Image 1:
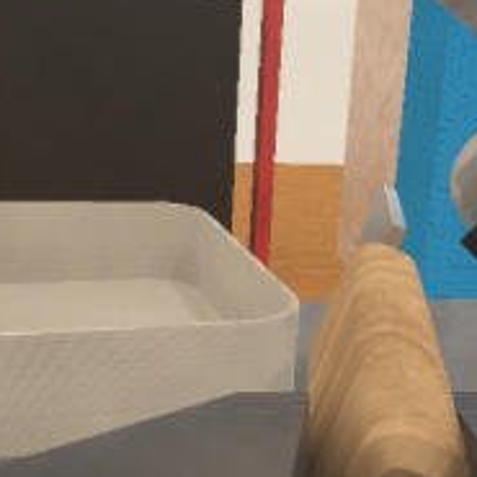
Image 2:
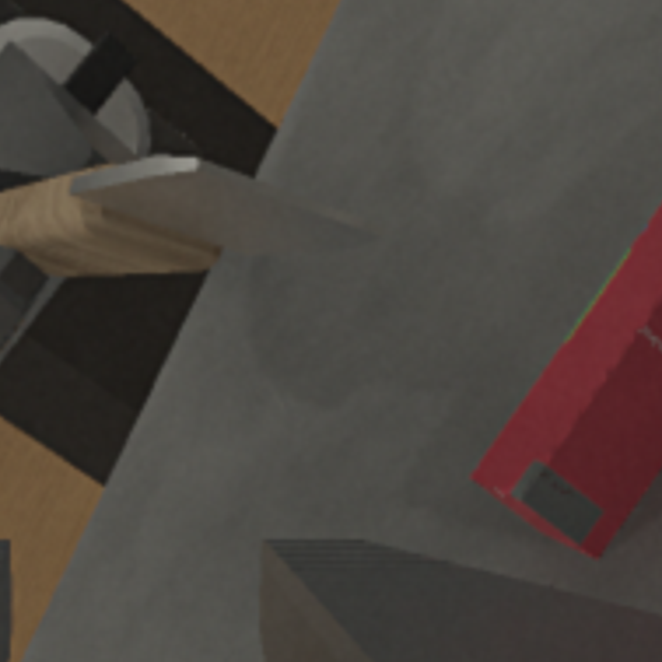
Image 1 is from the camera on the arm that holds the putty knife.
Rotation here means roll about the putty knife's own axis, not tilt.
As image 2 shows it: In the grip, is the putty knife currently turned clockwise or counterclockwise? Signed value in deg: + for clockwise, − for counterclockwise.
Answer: -23

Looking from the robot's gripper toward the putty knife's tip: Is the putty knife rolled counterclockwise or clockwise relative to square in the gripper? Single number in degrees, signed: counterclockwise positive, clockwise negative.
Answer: -23

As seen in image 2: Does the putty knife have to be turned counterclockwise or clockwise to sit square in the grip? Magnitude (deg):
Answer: 23° clockwise

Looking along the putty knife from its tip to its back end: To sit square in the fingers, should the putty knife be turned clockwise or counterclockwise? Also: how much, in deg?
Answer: 23° clockwise
